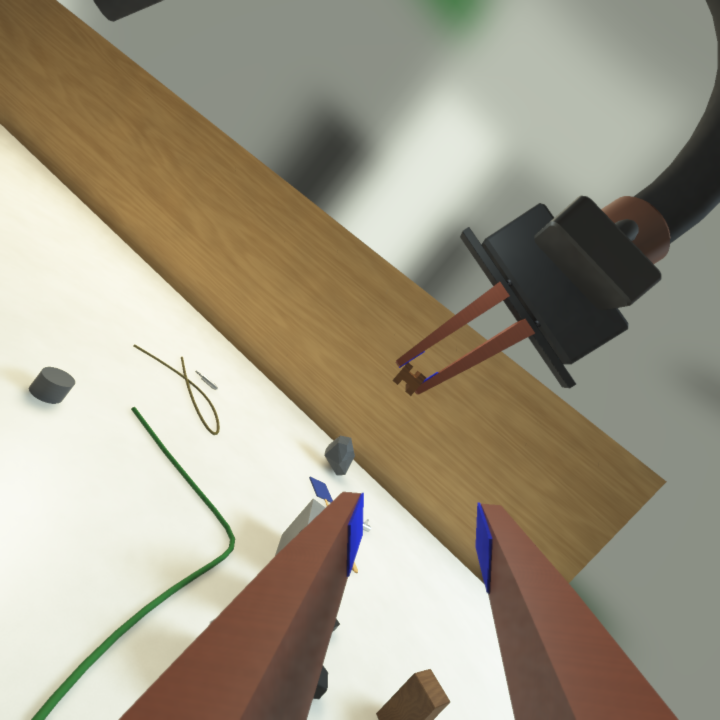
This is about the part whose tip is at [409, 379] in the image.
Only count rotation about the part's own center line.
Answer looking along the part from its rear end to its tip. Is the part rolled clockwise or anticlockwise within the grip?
Clockwise
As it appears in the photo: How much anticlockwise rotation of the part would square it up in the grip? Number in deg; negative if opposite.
-16.8
